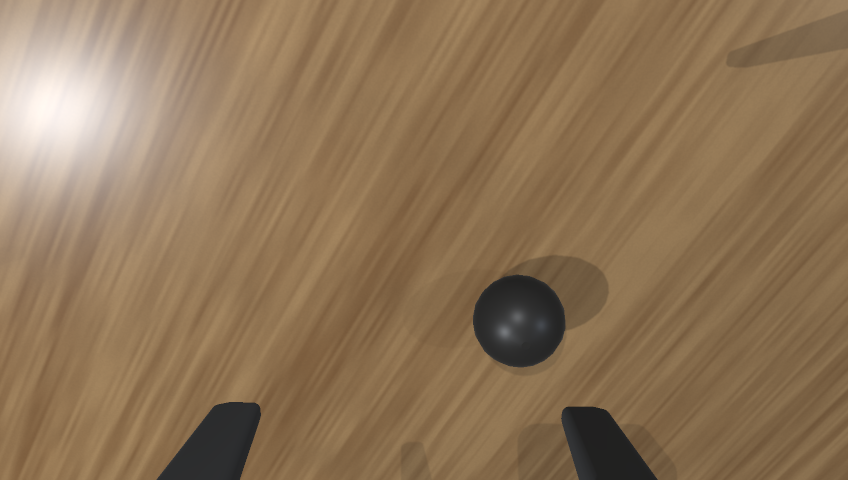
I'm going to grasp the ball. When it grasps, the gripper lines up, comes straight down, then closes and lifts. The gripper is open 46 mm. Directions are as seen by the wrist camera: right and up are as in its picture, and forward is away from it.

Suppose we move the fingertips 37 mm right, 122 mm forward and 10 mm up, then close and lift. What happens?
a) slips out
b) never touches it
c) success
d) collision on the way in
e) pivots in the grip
b
